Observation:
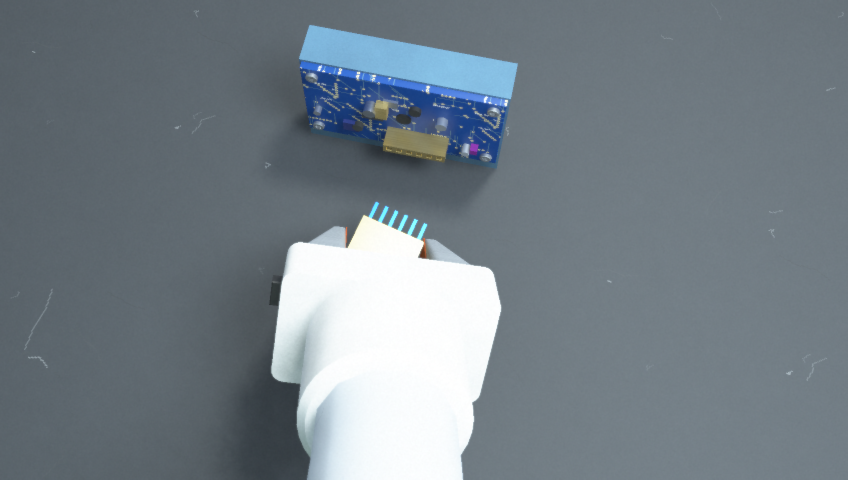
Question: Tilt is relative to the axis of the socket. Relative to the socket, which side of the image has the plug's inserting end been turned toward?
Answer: Right
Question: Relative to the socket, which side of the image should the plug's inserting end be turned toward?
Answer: Left
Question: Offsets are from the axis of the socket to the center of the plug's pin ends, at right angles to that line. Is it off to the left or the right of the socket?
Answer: right
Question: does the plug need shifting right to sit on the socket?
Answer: no
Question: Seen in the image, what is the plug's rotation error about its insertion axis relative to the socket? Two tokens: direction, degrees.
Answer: clockwise 8.0
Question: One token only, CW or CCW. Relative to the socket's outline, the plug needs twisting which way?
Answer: CCW
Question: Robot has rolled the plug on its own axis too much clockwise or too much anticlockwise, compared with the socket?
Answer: clockwise
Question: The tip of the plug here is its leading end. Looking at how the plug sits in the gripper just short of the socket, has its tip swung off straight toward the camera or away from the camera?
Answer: Its tip has swung 2.0° away from the camera.
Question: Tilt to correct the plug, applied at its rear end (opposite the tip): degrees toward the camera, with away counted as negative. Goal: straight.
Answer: -2.0°
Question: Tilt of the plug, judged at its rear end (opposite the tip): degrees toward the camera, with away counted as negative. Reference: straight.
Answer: 2.0°
